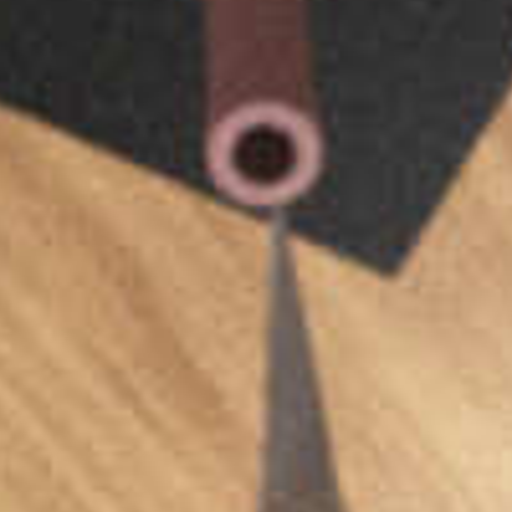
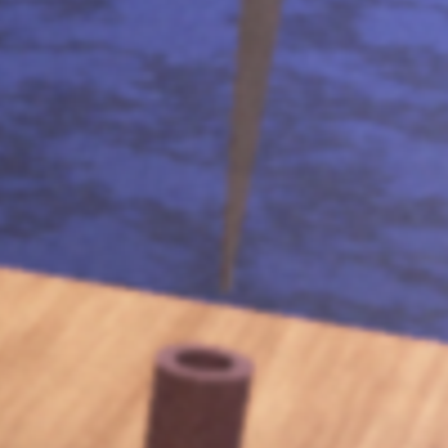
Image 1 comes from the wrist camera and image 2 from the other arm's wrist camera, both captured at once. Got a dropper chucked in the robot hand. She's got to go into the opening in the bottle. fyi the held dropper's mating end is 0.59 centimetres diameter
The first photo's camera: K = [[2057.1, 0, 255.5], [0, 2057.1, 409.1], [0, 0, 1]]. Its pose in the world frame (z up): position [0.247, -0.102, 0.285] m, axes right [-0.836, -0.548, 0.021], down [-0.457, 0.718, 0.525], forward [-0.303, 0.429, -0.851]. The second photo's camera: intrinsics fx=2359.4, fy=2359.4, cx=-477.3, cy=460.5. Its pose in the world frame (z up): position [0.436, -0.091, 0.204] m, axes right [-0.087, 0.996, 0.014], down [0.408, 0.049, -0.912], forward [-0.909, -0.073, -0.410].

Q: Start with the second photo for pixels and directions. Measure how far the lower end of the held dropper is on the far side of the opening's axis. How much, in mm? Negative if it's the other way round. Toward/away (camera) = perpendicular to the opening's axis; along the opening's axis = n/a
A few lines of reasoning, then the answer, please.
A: The second photo: leading end at (224, 292), opening at (204, 360)
The first photo: leading end at (278, 214), opening at (264, 155)
Let g be the gap along the axis, d the offset away from the second photo's camera, and s the offset to the right in the second photo
s ≈ 1.0 mm
In the second photo it looks 7.4 mm out along the axis: 0.94 g + 0.35 d = 7.4
In the first photo it looks 1.0 mm across the axis (right is positive): 0.65 d - 0.76 s = 1.0
Solving: g = 6.9 mm, d = 2.7 mm
So: 2.7

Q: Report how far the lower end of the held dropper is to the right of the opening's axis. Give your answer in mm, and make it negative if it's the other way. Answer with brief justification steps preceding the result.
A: Leading end at (224, 292), opening at (204, 360)
Gap along the axis ≈ 6.9 mm
Pushed straight in, it lands at (215, 353)
Its miss has a component of 9.8 px right
Scale that way ≈ 9.84 px/mm
Offset = 9.8 / 9.84 = 1.0 mm
So: 1.0

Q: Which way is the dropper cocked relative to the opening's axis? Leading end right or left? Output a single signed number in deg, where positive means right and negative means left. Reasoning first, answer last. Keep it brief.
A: Leading end at (224, 292)
30 mm back along its center line: (260, 9)
If it were straight, that would be at (265, 8)
The difference has a component of 5.0 px left
At about 10.46 px/mm, that's 5.0 / 10.46 = 0.5 mm
Its tail end leans asin(0.5 / 30) = 1° that way, so its leading end points right
So: 1
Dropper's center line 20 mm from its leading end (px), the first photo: (286, 319)
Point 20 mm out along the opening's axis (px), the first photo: (270, 256)
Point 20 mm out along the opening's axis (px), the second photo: (230, 178)
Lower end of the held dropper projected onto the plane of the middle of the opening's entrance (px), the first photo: (276, 181)

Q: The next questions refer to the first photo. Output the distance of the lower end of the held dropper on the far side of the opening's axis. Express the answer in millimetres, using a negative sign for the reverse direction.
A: 2.7

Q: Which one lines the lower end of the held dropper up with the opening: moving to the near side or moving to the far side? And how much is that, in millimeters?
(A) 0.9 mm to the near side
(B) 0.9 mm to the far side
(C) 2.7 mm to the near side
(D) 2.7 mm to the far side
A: C
